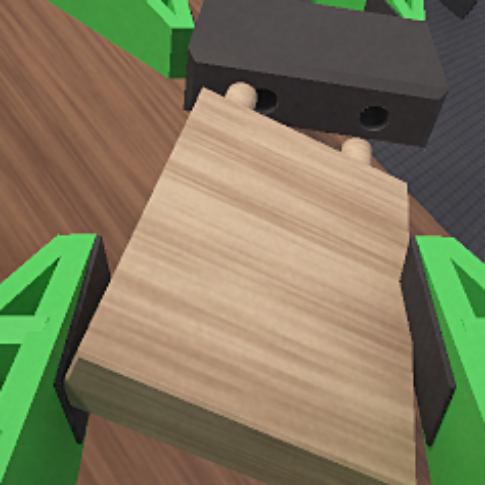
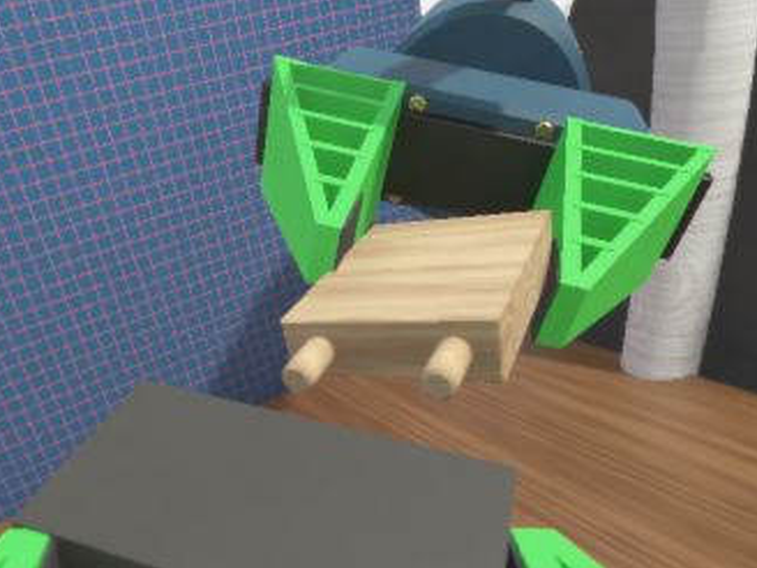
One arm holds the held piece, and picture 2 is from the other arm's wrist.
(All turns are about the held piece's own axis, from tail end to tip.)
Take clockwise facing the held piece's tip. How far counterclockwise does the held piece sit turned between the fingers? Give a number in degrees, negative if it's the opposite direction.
23

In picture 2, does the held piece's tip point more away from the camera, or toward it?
Toward
